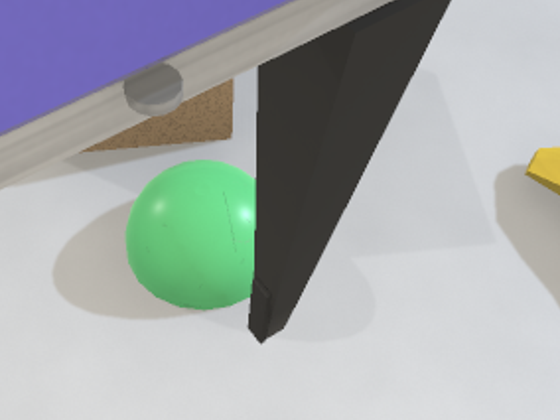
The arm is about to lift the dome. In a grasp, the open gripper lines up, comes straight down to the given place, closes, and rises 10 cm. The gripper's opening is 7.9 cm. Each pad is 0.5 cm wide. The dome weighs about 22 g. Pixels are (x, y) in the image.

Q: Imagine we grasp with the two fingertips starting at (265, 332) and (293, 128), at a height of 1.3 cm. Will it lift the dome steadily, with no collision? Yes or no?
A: No
